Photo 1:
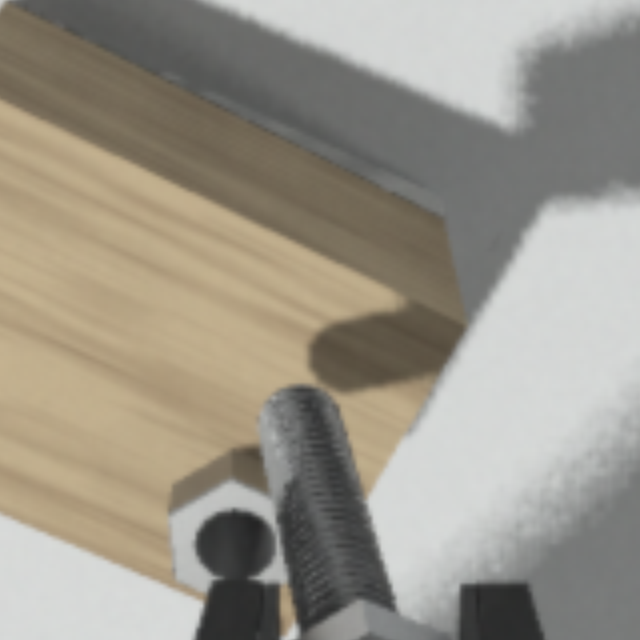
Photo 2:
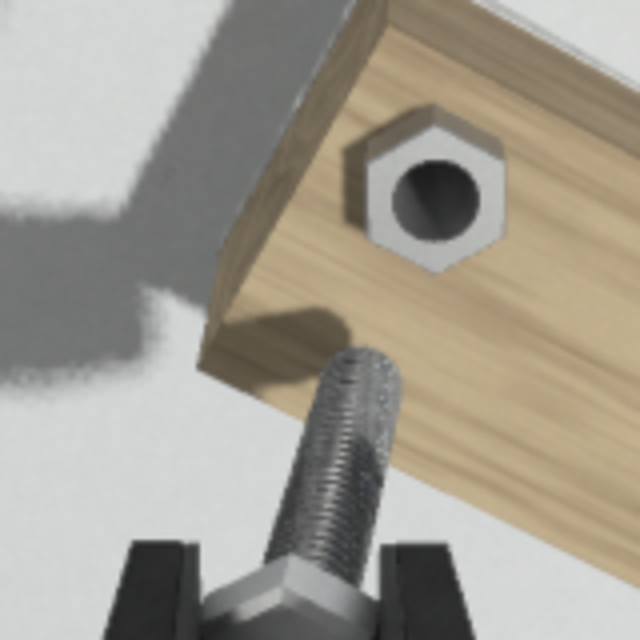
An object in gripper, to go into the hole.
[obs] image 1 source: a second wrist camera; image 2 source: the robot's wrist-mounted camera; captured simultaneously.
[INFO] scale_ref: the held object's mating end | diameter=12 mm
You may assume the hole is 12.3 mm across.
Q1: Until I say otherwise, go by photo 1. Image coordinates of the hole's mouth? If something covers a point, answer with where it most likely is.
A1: [235, 545]
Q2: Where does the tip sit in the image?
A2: [299, 420]
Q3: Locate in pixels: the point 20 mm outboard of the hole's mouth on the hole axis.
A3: [231, 614]
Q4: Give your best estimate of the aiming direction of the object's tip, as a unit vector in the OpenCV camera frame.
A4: [-0.14, -0.41, 0.90]
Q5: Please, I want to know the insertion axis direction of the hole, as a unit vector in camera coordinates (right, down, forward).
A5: [-0.04, -0.41, 0.91]
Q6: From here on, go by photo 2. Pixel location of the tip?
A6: [362, 383]
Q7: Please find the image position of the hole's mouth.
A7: [435, 201]
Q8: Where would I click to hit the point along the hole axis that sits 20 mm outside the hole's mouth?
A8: [440, 251]
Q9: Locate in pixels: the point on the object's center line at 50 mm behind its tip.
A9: [316, 558]
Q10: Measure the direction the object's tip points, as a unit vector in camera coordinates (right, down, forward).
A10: [0.14, -0.39, 0.91]
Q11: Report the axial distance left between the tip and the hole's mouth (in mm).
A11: 8.2 mm
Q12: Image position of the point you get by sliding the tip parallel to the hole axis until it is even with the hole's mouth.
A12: [362, 359]
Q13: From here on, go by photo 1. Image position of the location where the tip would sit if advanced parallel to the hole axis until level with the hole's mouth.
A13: [299, 396]
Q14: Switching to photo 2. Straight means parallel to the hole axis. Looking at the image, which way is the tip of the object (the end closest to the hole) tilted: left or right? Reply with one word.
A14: right
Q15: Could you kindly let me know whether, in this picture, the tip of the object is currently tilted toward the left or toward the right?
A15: The tip is tilted toward the right.
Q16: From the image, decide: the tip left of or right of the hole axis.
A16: Left
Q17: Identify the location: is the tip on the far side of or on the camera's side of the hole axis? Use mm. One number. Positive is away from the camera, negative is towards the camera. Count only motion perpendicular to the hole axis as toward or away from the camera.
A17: +23.6
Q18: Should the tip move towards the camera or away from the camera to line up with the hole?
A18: Towards
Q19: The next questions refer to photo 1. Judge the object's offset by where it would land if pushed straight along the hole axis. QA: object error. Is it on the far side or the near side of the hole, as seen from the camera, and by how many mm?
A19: Near side, 24.7 mm
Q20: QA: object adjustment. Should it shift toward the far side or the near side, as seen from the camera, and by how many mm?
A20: Far side, 24.7 mm
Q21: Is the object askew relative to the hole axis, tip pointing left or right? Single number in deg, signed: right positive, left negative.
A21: -6
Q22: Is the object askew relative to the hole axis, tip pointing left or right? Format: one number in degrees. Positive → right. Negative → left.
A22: -6
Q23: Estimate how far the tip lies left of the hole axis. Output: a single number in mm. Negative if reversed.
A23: -8.5
